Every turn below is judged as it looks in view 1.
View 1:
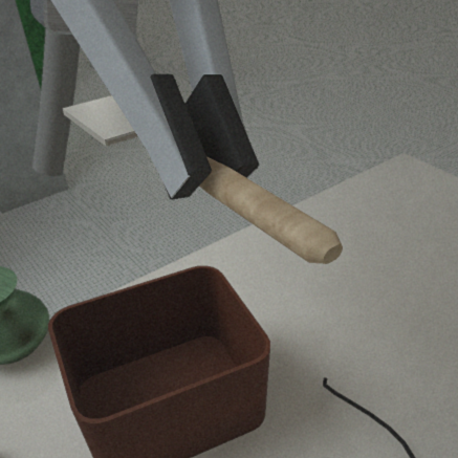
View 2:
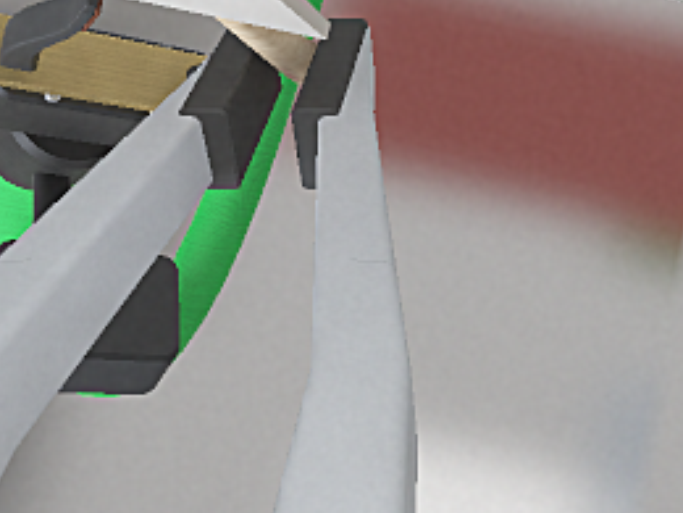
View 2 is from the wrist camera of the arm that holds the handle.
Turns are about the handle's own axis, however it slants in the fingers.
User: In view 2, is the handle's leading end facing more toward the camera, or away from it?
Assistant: away
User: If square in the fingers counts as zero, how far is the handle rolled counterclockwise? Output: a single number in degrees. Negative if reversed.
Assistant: 12
